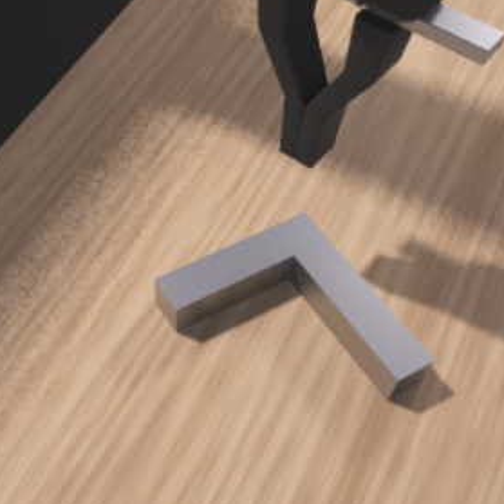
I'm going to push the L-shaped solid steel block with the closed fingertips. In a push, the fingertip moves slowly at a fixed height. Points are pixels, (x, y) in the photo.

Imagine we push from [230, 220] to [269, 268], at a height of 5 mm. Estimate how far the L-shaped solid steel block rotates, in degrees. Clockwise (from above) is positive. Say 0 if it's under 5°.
0
